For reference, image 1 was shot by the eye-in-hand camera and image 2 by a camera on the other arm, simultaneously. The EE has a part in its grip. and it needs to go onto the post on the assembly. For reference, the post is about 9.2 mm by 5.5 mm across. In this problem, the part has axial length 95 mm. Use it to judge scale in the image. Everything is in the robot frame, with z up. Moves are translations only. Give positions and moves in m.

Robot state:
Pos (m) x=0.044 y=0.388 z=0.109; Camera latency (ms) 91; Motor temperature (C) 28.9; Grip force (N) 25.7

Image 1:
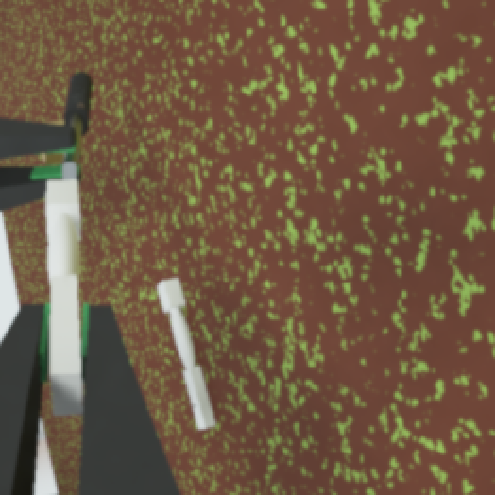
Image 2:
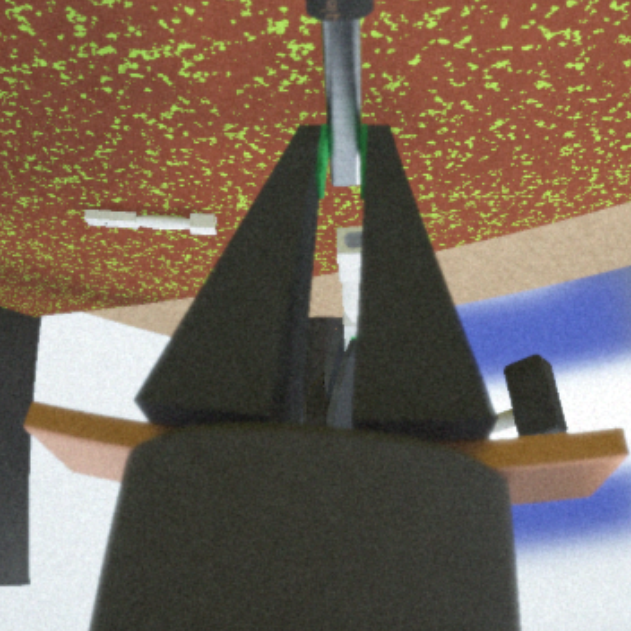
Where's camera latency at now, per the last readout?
91 ms
